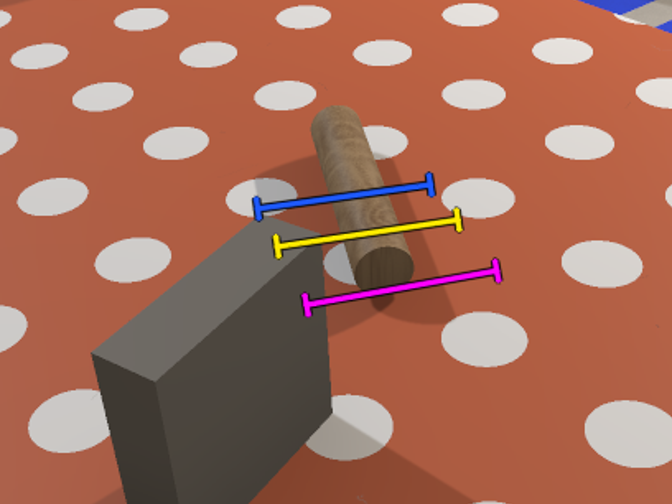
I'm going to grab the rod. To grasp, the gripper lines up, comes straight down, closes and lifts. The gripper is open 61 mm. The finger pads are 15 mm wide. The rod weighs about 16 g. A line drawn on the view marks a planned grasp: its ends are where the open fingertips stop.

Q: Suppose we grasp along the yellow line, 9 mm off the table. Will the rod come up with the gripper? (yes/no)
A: yes
